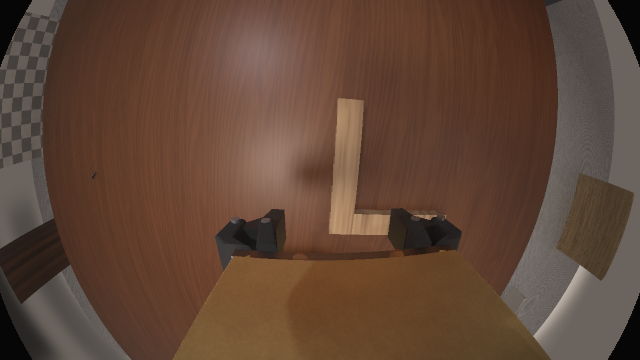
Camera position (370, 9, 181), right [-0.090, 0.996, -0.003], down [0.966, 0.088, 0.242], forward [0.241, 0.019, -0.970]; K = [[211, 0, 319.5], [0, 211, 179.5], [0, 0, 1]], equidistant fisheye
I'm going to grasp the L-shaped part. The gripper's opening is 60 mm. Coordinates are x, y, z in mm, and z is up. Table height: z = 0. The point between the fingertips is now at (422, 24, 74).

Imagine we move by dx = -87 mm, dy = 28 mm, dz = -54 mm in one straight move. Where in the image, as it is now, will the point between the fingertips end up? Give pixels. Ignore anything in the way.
(380, 90)

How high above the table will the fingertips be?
19 mm

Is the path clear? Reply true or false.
true
